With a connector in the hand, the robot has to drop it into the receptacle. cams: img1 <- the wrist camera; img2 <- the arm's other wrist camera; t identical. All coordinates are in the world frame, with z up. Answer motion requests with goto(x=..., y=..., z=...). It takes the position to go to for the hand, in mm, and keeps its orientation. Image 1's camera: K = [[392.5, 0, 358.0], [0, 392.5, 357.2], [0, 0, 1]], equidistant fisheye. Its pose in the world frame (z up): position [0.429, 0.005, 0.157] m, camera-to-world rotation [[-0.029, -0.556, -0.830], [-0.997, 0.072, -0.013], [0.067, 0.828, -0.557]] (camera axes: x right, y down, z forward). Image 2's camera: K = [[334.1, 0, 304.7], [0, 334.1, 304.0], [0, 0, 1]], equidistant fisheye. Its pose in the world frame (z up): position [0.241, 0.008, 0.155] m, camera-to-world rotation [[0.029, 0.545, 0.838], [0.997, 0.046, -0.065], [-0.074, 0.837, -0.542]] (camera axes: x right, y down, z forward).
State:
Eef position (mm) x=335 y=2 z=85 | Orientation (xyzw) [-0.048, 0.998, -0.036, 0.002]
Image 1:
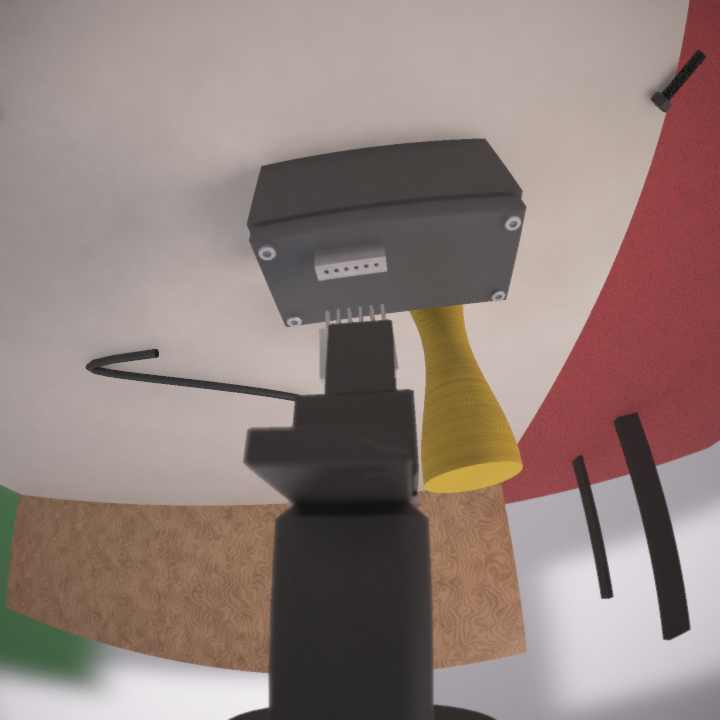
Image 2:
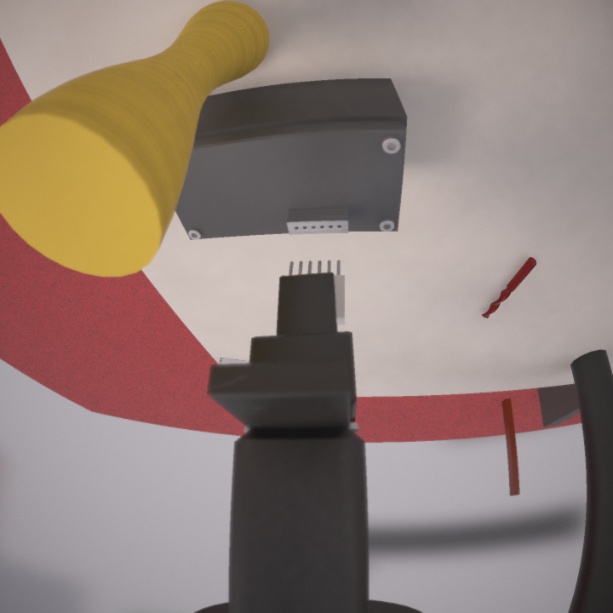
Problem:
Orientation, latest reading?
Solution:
[-0.048, 0.998, -0.036, 0.002]
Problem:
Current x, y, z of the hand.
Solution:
x=335 y=2 z=85
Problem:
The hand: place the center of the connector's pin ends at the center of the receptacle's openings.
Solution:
goto(x=335, y=2, z=67)
